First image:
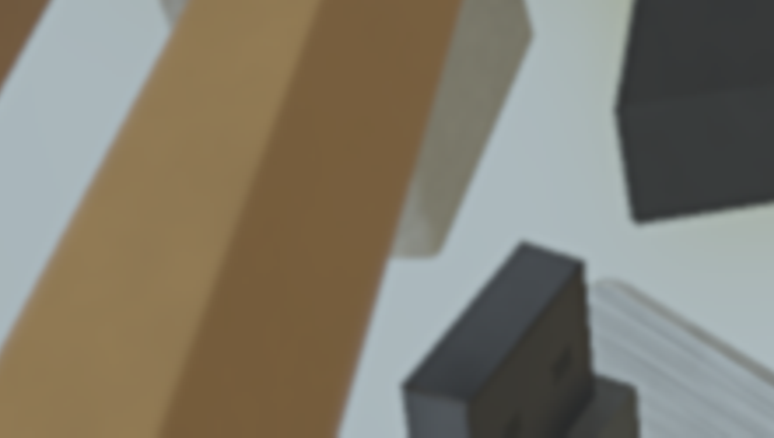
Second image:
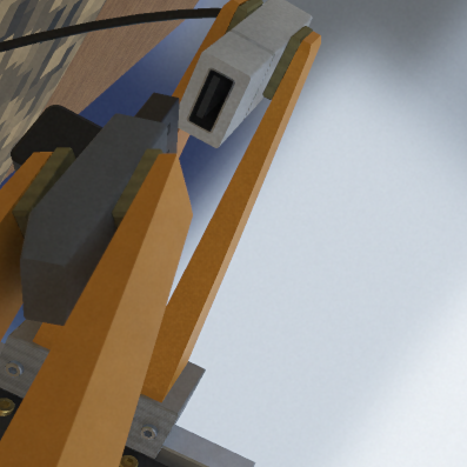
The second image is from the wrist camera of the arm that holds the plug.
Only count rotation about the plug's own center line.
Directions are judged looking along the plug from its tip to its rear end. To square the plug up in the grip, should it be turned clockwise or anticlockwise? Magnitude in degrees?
Clockwise, 13°
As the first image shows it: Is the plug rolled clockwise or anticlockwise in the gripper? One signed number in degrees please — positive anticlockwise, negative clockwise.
13
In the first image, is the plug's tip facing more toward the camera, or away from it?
Toward
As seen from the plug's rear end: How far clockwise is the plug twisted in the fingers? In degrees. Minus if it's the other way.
13
